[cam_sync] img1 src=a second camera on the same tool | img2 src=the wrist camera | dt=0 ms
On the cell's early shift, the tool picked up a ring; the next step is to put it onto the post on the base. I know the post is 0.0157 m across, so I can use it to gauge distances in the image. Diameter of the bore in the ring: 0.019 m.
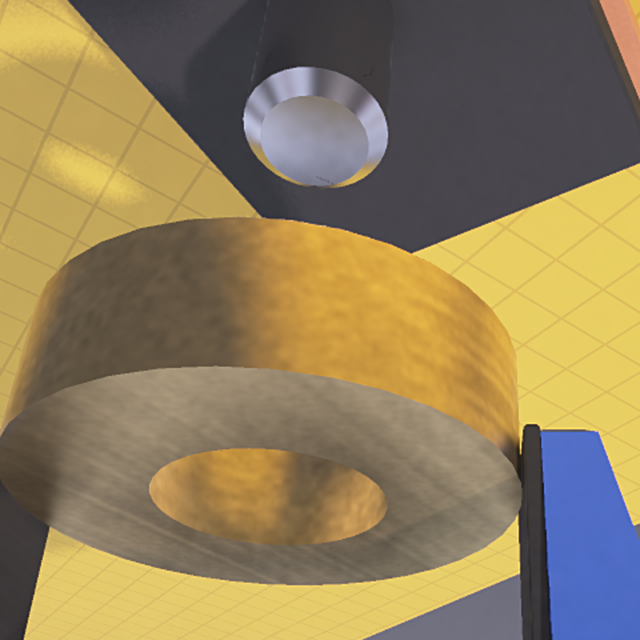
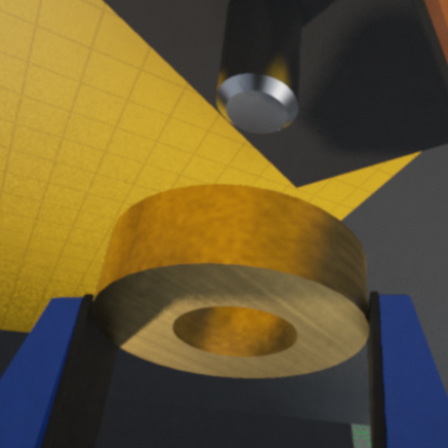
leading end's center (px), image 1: [284, 372]
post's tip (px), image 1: [314, 142]
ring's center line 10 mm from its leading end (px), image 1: [273, 475]
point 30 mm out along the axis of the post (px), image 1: [287, 351]
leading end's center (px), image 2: [243, 265]
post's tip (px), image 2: [256, 113]
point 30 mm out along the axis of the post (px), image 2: [244, 254]
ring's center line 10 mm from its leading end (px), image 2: [238, 320]
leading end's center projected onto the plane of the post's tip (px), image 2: [256, 112]
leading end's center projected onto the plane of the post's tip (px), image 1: [314, 144]
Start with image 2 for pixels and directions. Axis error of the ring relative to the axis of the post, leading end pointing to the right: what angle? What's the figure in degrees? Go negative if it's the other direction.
1
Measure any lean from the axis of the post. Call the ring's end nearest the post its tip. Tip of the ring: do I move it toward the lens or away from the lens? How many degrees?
Toward the lens, 7°
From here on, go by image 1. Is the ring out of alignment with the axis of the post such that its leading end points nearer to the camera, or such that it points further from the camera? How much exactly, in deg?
7 deg nearer
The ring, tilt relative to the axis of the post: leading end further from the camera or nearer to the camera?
nearer
